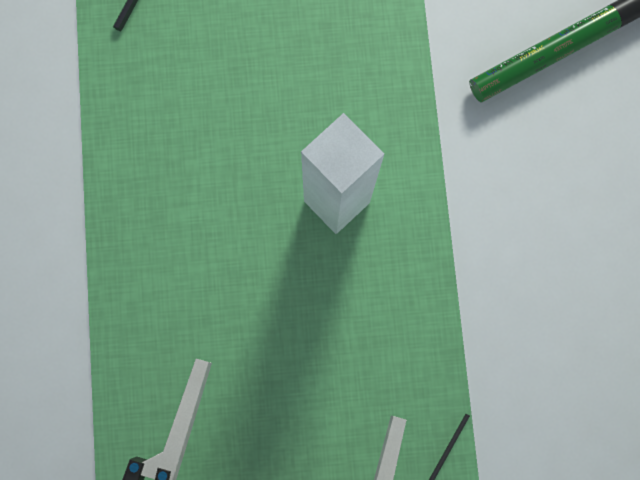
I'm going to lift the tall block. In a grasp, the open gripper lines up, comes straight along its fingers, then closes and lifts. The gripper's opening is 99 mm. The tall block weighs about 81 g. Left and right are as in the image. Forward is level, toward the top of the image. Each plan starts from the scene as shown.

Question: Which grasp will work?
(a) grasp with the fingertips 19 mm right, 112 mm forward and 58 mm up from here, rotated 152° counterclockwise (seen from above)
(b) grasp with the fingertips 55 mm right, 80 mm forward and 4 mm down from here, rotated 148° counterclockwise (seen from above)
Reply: (a)

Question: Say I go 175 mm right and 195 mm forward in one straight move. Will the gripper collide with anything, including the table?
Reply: Yes.
